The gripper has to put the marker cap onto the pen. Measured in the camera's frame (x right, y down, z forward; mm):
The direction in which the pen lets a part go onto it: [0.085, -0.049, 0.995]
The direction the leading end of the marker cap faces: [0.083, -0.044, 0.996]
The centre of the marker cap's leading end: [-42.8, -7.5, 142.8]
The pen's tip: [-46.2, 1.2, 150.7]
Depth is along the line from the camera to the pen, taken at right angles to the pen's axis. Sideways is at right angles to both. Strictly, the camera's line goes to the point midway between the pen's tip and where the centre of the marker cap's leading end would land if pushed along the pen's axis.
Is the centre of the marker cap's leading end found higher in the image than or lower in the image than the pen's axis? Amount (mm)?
higher, 9 mm
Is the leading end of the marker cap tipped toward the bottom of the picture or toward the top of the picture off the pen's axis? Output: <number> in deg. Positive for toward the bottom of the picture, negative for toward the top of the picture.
0
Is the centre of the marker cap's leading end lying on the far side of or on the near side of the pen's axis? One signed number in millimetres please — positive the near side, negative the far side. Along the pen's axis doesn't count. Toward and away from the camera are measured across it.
+5
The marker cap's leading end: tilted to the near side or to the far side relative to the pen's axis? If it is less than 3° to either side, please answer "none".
none
